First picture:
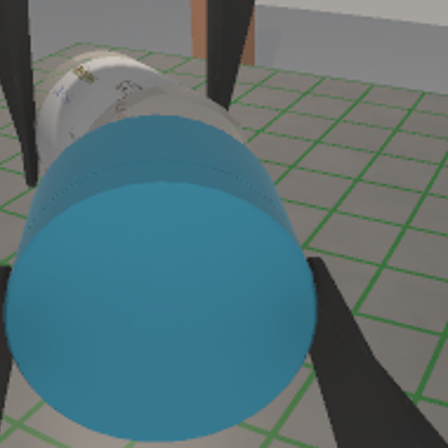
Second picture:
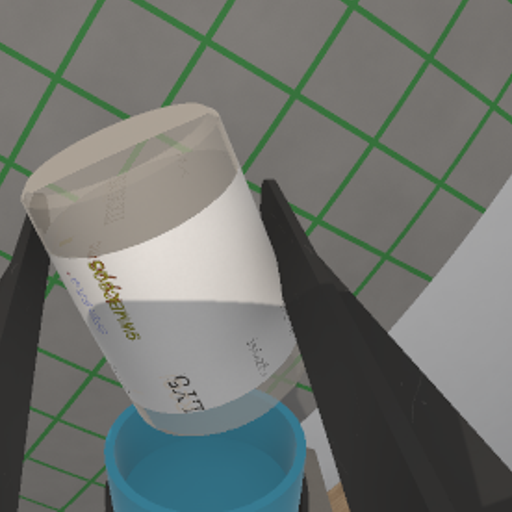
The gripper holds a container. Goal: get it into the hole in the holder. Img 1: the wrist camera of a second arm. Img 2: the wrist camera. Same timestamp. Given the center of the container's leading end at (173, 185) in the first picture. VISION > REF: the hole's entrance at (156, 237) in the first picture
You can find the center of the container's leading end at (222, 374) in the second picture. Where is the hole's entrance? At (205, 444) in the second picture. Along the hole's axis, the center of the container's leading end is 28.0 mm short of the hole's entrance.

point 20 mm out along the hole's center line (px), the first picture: (154, 200)
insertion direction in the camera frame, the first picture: [0.02, 0.32, -0.95]
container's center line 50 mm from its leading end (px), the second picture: (147, 218)
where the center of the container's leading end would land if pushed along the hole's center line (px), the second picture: (222, 443)
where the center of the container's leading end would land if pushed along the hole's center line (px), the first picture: (178, 234)
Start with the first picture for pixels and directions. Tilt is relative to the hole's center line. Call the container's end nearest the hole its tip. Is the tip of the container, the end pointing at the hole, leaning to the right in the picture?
Yes
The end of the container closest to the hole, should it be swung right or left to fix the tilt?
It should be swung left.
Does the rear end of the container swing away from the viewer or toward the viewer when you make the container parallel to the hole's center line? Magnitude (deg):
toward, 2°
